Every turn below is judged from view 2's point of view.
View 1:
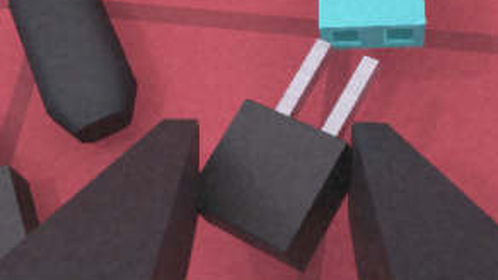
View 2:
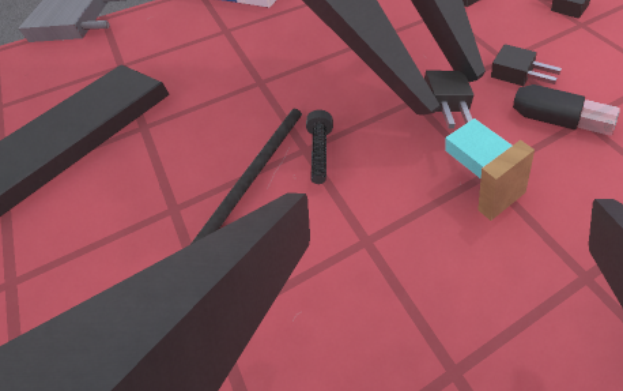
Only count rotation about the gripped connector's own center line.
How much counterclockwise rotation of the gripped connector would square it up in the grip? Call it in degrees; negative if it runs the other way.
20

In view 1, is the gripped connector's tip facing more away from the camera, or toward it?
away
